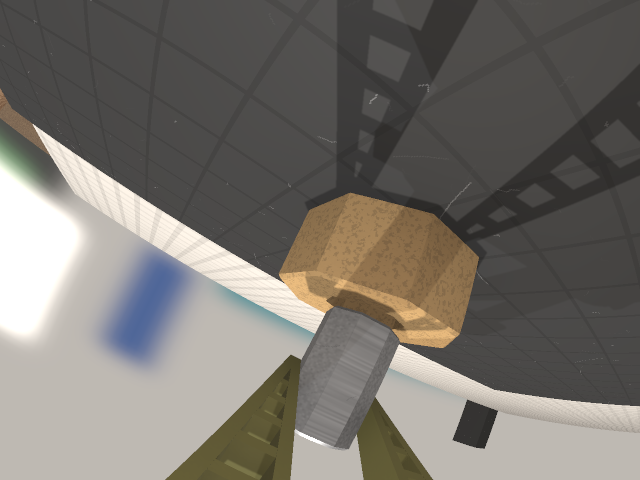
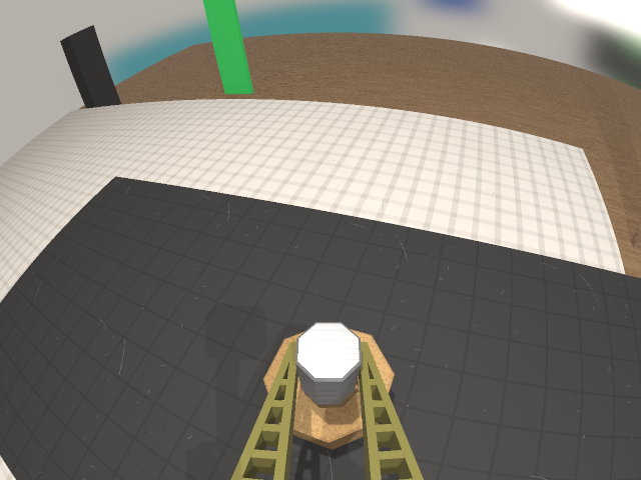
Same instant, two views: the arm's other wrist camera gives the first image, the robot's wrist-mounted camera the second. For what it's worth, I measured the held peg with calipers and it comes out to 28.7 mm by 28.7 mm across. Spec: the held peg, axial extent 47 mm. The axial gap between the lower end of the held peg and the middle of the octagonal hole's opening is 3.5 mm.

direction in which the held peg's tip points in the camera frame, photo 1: [0.45, -0.80, 0.40]
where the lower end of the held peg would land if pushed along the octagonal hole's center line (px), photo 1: (367, 315)
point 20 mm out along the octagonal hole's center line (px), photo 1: (345, 362)
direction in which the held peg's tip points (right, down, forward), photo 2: [0.03, 0.67, 0.74]
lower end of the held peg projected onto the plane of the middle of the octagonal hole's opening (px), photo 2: (328, 382)
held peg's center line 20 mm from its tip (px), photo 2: (328, 369)

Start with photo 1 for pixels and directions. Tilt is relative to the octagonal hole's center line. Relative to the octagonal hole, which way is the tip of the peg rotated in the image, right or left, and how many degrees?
Right, 3.7 degrees

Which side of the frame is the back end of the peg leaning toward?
Left
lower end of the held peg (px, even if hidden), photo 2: (328, 380)
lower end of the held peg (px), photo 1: (364, 323)
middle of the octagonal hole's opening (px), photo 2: (331, 382)
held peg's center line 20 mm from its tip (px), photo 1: (341, 370)
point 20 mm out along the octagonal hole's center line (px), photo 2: (328, 370)
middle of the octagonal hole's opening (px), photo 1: (364, 314)

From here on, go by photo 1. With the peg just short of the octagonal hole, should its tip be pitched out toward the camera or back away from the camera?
Out toward the camera

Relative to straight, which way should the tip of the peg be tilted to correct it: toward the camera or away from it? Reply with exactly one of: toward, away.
toward
